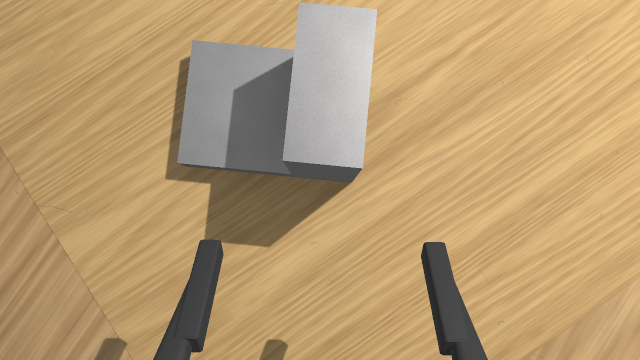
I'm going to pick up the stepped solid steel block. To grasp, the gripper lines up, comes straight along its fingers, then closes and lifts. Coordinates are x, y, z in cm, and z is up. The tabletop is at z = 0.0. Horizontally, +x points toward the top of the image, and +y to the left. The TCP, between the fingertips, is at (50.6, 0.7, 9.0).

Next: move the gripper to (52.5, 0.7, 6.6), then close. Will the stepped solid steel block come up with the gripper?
No

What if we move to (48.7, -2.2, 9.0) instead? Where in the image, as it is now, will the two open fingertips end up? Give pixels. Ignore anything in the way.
(319, 309) and (521, 311)
